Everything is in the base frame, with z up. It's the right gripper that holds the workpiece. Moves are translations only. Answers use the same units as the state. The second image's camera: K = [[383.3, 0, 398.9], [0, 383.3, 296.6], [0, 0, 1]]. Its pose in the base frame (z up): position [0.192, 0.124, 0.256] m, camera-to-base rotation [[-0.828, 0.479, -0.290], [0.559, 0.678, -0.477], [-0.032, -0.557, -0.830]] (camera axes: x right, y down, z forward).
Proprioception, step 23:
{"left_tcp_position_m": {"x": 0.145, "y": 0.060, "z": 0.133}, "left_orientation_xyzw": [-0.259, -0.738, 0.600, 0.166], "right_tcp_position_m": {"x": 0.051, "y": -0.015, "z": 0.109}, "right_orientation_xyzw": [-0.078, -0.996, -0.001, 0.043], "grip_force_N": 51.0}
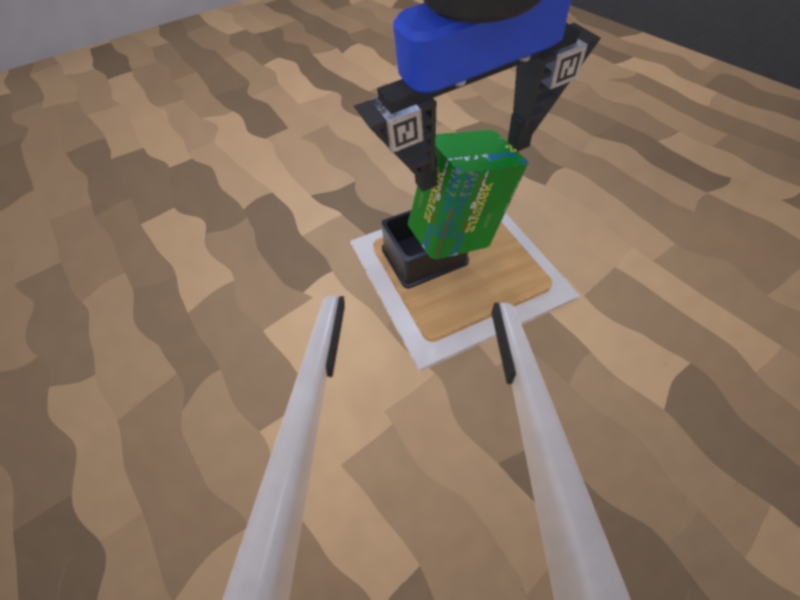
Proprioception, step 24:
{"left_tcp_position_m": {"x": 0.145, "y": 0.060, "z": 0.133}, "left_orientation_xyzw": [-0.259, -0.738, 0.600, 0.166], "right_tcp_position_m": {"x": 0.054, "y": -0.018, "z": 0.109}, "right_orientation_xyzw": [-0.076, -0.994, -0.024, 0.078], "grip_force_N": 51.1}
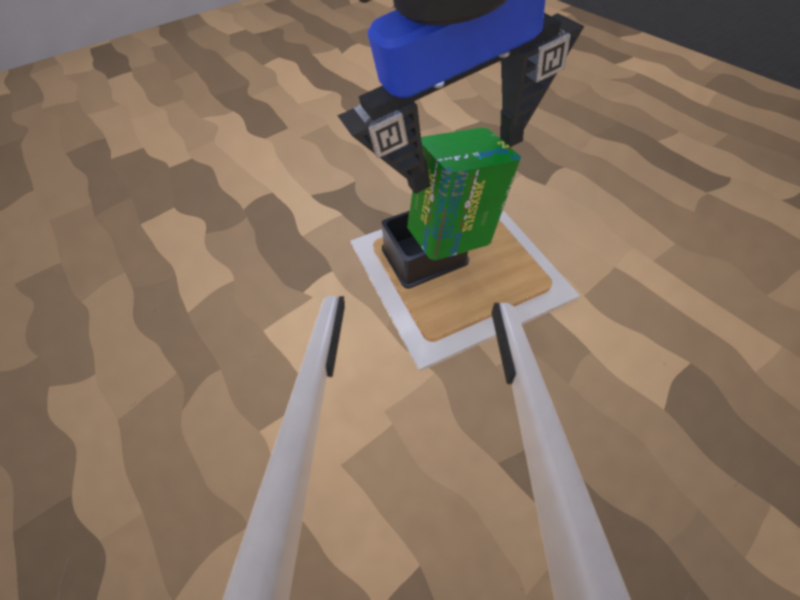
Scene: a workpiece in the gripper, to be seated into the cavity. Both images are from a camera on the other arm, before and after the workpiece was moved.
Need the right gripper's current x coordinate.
0.054 m
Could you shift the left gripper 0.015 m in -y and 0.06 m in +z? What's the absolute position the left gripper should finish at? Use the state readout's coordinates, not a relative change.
{"x": 0.145, "y": 0.045, "z": 0.193}
